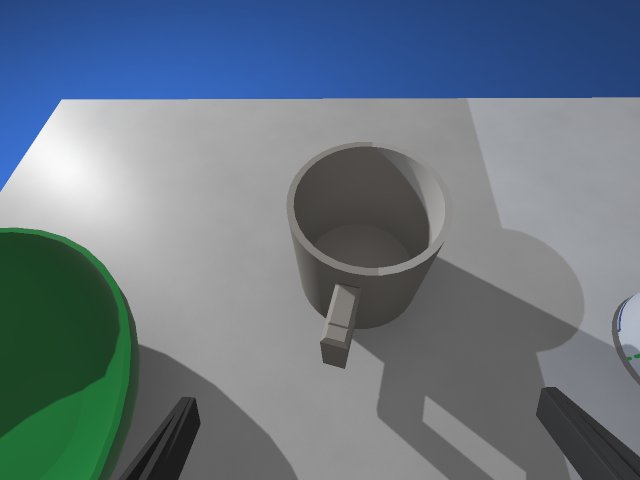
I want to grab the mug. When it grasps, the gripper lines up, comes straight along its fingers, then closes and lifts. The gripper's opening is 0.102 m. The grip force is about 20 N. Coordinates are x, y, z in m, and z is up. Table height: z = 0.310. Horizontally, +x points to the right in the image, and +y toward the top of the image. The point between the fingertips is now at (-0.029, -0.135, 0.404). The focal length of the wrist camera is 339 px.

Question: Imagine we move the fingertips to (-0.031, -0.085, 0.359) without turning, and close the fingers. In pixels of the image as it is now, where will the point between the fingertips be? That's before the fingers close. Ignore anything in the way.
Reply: (348, 302)

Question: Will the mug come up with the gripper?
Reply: Yes
